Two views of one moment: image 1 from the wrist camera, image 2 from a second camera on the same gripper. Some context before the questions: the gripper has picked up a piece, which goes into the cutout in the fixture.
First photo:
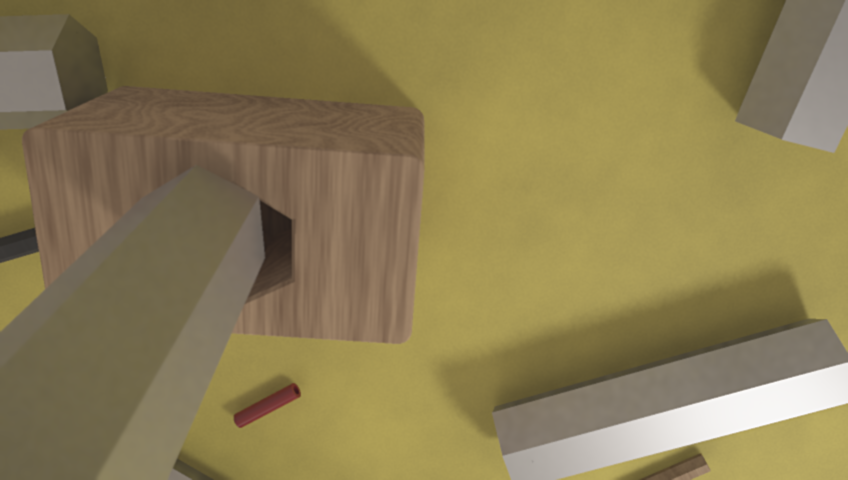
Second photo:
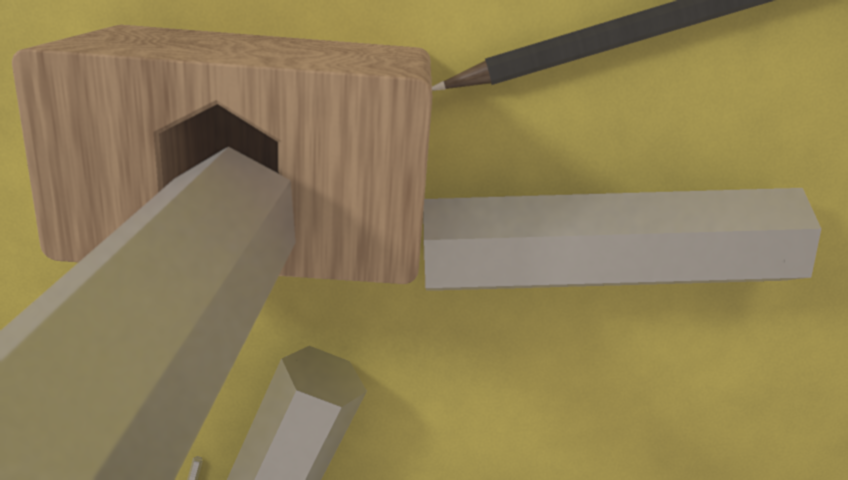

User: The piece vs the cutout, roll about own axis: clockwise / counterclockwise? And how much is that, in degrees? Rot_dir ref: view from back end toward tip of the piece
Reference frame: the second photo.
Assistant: Counterclockwise, 4.3°
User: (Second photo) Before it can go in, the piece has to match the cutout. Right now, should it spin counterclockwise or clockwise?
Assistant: clockwise
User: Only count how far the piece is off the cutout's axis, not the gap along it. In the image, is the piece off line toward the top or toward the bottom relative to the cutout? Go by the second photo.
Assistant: Toward the bottom
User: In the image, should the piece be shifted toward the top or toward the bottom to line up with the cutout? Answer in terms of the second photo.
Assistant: Toward the top
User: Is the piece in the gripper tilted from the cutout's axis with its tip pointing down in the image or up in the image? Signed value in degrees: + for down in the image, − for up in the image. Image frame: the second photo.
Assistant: -0.7
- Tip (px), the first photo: [204, 228]
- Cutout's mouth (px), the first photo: [235, 246]
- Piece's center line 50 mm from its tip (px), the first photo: [134, 327]
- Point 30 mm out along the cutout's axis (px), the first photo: [201, 300]
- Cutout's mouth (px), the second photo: [219, 171]
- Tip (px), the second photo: [235, 211]
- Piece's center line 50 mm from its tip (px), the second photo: [157, 311]
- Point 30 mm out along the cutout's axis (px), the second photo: [180, 214]
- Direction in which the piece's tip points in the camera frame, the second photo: [0.04, -0.40, 0.91]
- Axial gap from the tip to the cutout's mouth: 6.9 mm
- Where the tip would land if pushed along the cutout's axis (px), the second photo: [242, 201]
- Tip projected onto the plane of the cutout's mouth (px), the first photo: [212, 218]
